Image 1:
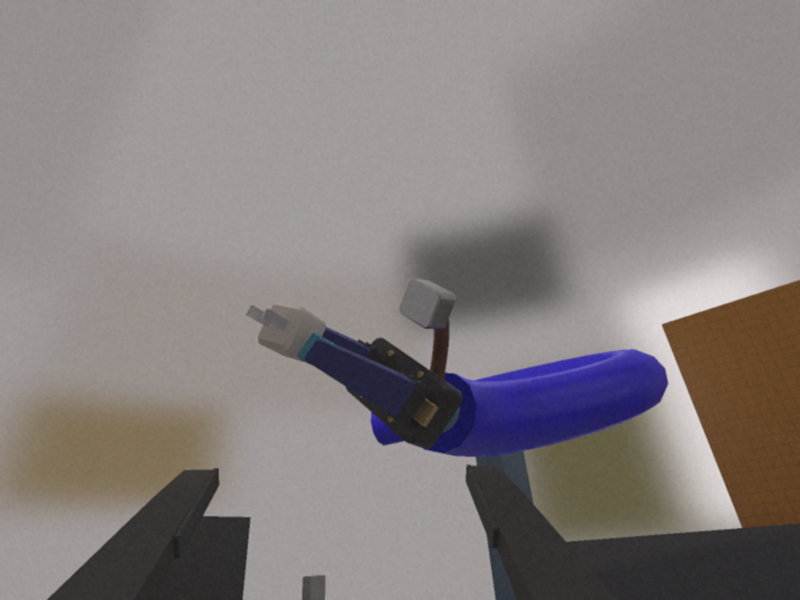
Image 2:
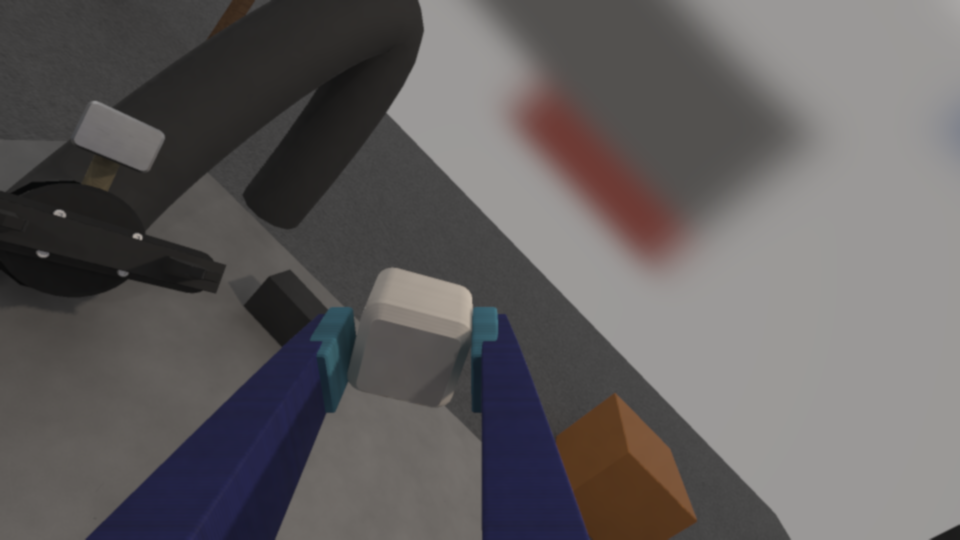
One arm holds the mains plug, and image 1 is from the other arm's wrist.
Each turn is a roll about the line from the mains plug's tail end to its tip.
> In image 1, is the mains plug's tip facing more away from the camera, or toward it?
toward
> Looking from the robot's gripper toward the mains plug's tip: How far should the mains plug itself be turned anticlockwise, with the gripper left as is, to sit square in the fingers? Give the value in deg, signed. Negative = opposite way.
18
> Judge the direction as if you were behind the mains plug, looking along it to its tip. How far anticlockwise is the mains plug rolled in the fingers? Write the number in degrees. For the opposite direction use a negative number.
-18
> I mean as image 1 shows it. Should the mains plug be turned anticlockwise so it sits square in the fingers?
no
